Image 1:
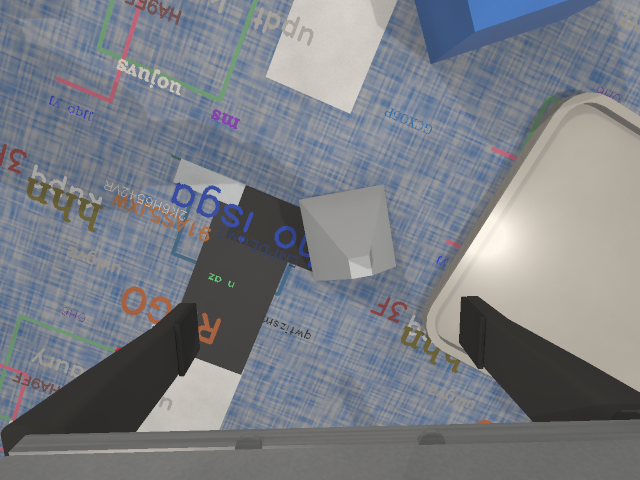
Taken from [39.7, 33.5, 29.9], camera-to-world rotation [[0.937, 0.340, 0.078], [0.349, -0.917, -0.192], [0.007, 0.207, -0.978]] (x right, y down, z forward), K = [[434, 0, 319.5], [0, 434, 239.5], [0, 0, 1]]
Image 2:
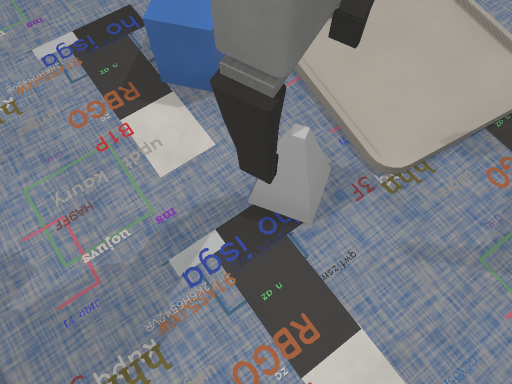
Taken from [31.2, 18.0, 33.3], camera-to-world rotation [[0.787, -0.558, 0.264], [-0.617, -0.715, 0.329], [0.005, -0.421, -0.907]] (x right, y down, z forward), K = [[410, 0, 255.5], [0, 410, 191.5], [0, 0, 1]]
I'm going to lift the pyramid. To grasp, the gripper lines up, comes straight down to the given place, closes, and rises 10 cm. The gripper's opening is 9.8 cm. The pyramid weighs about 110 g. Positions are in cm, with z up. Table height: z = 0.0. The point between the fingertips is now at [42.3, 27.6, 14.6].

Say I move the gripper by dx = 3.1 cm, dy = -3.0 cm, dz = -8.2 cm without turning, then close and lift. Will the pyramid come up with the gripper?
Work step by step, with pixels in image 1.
Open fingertips: [272, 332] and [441, 328]
Their height above the table: 6.4 cm
Way in: clear.
Between the pads: nothing. They close 2.2 cm to the side of it.
Answer: No
